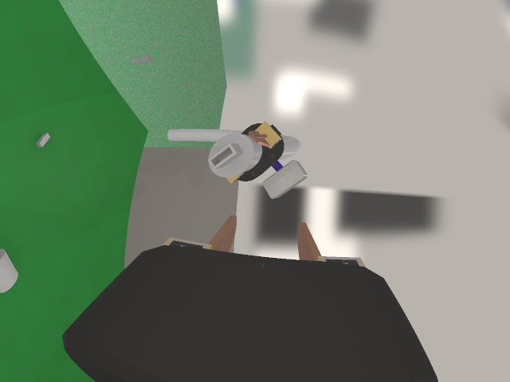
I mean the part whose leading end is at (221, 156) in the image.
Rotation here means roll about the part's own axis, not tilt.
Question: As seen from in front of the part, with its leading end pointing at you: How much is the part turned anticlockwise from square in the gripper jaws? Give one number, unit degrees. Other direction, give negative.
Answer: -8
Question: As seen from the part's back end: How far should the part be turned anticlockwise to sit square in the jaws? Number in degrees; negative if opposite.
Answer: -8
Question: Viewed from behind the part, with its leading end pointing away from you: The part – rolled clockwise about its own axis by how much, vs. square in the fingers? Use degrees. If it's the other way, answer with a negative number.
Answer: -8
